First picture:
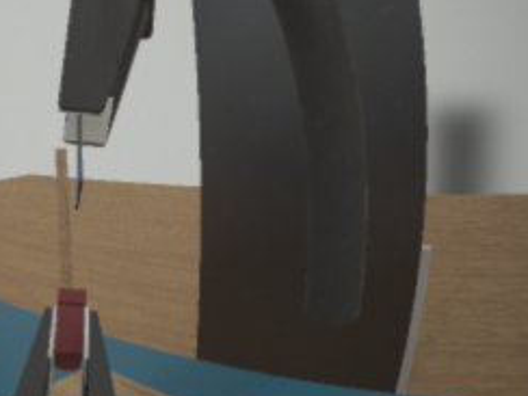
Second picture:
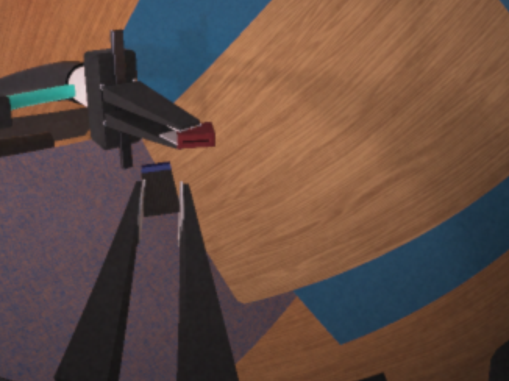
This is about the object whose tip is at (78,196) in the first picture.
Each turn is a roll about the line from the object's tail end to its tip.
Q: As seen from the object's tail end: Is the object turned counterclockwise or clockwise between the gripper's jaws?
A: counterclockwise

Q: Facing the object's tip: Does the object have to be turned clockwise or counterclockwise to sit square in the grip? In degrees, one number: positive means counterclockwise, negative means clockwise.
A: 10

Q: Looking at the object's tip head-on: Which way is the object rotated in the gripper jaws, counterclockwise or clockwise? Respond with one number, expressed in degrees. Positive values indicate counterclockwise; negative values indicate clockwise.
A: -10

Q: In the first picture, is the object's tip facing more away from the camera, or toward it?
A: toward
